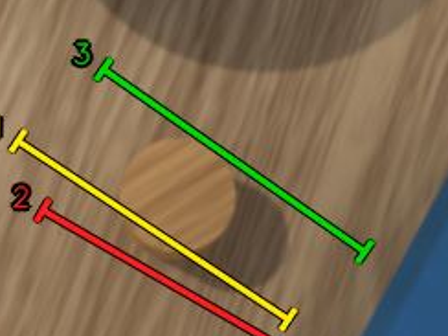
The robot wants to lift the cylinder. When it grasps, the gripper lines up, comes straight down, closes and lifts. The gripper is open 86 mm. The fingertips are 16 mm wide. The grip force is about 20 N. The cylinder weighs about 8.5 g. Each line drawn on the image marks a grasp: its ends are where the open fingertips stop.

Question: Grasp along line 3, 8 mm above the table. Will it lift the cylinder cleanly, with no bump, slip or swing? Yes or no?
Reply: No
